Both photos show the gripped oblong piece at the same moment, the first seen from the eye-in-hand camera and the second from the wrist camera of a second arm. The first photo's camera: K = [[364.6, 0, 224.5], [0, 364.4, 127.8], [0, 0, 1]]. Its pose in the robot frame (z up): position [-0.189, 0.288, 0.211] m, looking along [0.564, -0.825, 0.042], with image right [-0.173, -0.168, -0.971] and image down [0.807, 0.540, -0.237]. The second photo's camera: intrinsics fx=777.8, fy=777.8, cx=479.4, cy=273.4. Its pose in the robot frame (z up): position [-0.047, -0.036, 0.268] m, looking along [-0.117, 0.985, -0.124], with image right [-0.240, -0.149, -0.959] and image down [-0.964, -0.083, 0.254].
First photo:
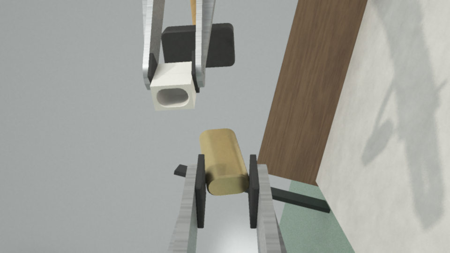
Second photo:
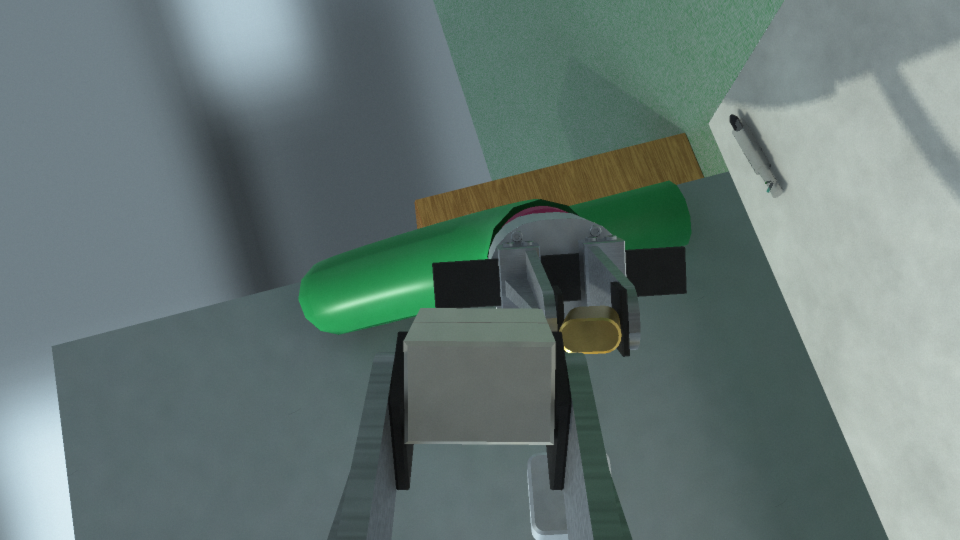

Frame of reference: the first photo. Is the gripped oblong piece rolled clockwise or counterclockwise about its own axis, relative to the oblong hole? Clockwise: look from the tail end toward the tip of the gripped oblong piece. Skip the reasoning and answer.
clockwise
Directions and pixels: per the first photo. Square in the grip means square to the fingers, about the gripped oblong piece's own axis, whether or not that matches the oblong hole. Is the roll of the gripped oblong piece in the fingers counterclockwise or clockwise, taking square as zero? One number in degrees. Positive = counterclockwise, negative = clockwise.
+0.3
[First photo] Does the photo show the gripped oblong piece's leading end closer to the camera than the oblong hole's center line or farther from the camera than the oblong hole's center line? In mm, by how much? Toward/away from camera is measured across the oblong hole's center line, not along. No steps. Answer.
closer, 14.4 mm
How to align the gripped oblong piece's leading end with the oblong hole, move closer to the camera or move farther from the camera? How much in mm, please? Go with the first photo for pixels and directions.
farther, 14.4 mm
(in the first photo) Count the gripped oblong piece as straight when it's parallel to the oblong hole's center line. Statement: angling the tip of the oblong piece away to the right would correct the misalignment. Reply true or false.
true
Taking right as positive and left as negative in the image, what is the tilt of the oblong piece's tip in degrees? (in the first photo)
-7.7°
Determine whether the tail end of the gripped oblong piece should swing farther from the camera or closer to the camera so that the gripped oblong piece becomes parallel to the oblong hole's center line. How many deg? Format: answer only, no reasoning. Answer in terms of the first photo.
farther, 5.9 deg
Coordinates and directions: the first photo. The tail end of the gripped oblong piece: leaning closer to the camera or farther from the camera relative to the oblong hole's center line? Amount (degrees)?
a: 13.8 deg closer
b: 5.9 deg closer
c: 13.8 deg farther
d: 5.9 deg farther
b
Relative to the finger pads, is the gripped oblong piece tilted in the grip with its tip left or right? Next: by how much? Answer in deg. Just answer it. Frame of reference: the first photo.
left, 8.7 deg
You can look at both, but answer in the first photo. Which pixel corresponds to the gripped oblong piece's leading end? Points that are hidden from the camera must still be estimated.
(217, 137)
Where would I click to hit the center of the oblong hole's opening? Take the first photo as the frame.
(172, 97)
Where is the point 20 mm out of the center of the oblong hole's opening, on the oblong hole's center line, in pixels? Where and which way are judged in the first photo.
(167, 116)
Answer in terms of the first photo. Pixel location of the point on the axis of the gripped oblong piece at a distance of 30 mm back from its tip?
(227, 179)
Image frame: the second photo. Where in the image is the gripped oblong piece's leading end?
(589, 336)
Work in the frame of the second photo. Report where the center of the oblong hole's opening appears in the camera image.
(480, 350)
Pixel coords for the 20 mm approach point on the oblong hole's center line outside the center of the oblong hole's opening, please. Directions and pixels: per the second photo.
(481, 329)
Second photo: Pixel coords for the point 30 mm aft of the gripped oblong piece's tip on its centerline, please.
(592, 322)
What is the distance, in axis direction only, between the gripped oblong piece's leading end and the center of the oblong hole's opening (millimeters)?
51.6 mm
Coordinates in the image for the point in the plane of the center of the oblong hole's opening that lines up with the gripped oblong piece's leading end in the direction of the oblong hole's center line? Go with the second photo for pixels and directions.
(624, 390)
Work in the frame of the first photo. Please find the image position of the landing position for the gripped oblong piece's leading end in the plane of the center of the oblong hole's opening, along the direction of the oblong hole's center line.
(219, 82)
